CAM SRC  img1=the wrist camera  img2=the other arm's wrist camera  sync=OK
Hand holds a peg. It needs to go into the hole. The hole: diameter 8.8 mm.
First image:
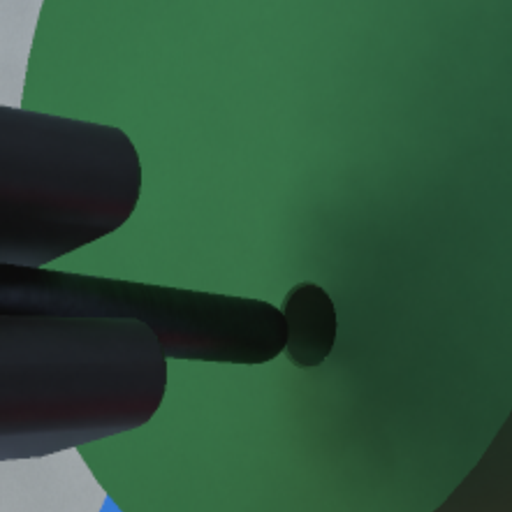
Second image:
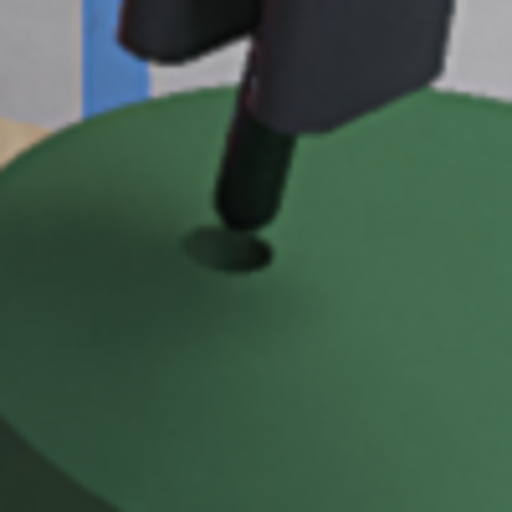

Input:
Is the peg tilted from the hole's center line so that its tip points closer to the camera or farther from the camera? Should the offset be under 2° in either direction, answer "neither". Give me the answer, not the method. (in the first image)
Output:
neither
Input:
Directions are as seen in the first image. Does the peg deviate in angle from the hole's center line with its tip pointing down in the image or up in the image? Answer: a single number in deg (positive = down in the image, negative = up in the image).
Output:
5
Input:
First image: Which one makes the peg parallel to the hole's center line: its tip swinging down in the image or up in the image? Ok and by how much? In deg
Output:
up, 5°
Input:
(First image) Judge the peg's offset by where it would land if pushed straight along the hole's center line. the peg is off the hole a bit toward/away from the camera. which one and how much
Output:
away, 2.0 mm
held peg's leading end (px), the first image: (281, 335)
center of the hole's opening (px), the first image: (306, 325)
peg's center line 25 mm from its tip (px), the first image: (17, 305)
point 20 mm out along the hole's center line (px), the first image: (113, 321)
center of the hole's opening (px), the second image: (228, 248)
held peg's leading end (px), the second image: (239, 226)
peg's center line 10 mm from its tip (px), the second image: (260, 144)
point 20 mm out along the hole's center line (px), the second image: (254, 74)
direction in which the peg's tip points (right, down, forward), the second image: [-0.09, 0.84, 0.53]
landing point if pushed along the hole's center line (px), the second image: (238, 238)
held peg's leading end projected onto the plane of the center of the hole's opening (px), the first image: (293, 335)
